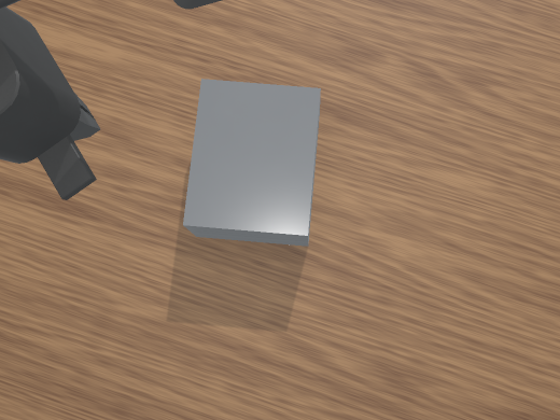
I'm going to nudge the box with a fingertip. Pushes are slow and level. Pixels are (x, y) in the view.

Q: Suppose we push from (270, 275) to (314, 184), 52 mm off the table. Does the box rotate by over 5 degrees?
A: Yes.

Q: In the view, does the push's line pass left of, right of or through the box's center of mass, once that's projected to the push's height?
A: Right of it
